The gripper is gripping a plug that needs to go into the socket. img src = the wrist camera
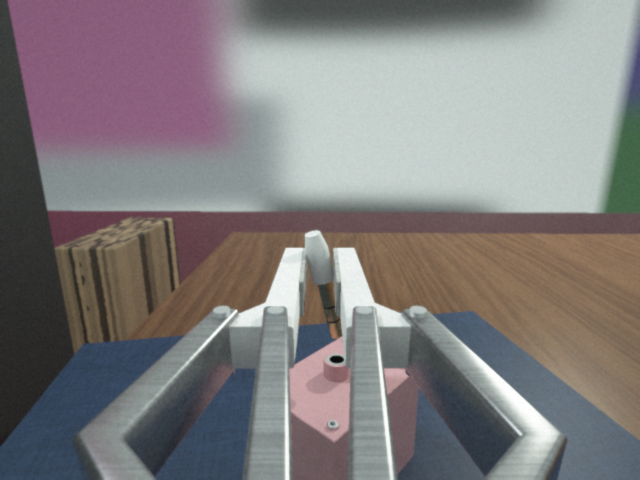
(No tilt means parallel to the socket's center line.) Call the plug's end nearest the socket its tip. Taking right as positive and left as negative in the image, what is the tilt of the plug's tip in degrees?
12°
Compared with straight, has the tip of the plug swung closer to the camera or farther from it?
farther
